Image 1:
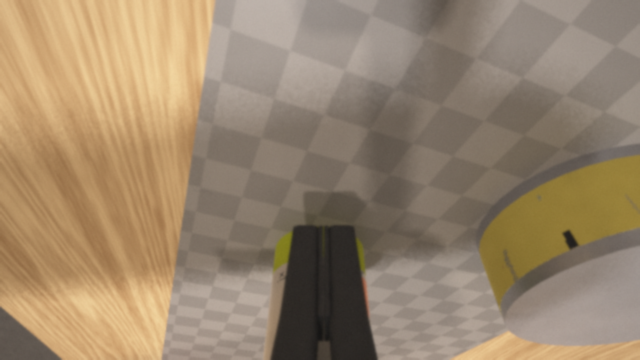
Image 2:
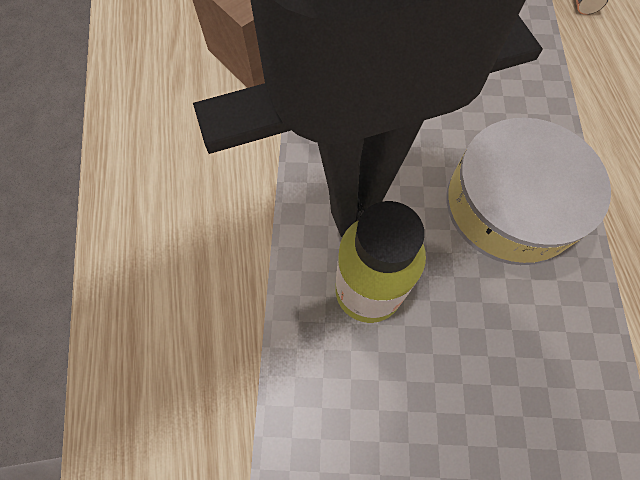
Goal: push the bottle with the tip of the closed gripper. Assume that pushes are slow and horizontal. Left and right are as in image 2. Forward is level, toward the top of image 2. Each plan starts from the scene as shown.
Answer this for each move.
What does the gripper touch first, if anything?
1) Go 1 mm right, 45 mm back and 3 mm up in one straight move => The bottle
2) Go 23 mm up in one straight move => Nothing
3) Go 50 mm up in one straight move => Nothing
